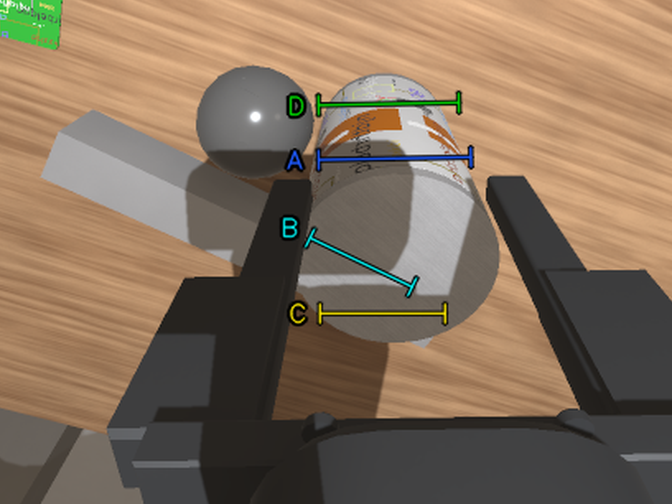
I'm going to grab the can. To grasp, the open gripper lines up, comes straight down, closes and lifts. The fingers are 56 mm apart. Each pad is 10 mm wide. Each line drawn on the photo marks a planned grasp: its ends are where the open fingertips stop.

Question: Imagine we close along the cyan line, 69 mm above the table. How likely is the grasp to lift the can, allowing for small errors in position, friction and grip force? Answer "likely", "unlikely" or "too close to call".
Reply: unlikely
